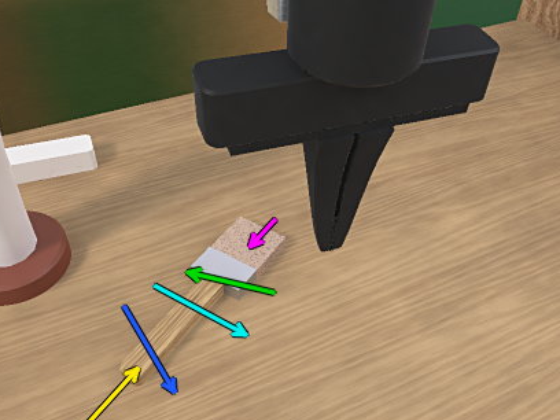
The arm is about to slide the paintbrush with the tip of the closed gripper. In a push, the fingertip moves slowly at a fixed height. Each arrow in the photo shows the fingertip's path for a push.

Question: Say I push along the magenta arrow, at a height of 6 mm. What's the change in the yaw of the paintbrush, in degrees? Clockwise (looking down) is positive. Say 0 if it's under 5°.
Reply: 0
